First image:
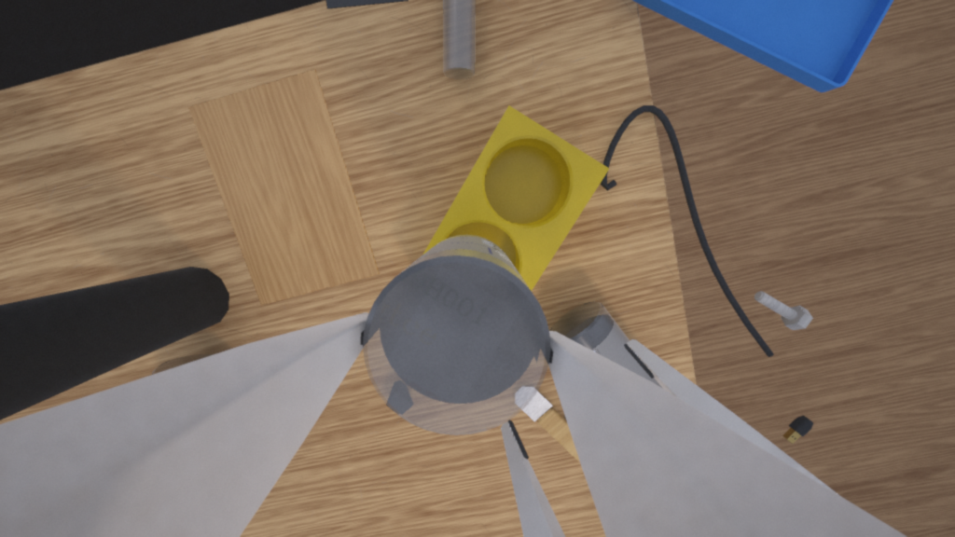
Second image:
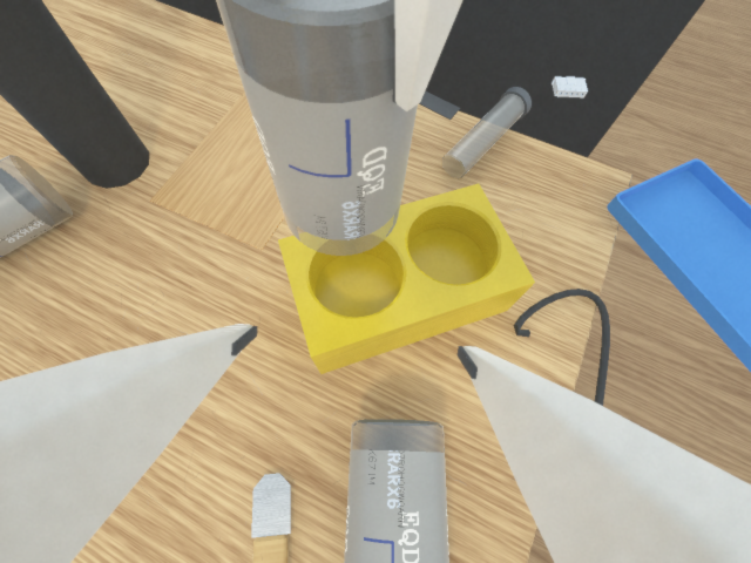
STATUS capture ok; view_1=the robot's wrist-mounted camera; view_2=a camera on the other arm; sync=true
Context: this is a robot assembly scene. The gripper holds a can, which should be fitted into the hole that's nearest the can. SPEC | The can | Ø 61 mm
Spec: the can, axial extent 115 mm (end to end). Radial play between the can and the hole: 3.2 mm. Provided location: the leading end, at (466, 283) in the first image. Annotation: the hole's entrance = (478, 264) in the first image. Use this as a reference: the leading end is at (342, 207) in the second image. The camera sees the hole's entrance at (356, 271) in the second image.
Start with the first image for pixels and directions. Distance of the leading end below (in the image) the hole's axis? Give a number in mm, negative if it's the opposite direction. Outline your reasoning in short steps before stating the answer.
Leading end at (466, 283), hole at (478, 264)
Gap along the axis ≈ 72.4 mm
Pushed straight in, it lands at (470, 265)
Its miss has a component of 1.8 px down in the image
Scale that way ≈ 1.22 px/mm
Offset = 1.8 / 1.22 = 1.5 mm
Answer: 1.5
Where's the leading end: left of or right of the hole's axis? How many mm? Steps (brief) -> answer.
Leading end at (466, 283), hole at (478, 264)
Gap along the axis ≈ 72.4 mm
Pushed straight in, it lands at (470, 265)
Its miss has a component of 7.5 px left
Scale that way ≈ 1.23 px/mm
Offset = 7.5 / 1.23 = 6.1 mm
Answer: 6.1 mm left
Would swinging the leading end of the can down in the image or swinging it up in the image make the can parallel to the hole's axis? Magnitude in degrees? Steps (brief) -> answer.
Leading end at (466, 283)
50 mm back along its center line: (463, 302)
If it were straight, that would be at (461, 303)
The difference has a component of 1.2 px up in the image
At about 1.98 px/mm, that's 1.2 / 1.98 = 0.6 mm
Its back end leans asin(0.6 / 50) = 1° that way, so its leading end points down in the image
Answer: 1° up
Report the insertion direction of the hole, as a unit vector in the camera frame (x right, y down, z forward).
[0.02, -0.16, 0.99]
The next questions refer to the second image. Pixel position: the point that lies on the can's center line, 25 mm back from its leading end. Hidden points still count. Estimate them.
(340, 176)
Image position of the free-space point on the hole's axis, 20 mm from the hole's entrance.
(355, 257)
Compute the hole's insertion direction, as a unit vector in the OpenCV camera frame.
[-0.02, 0.41, 0.91]
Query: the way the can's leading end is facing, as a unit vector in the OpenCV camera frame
[-0.04, 0.41, 0.91]
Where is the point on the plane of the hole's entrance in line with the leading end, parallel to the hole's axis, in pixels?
(348, 267)
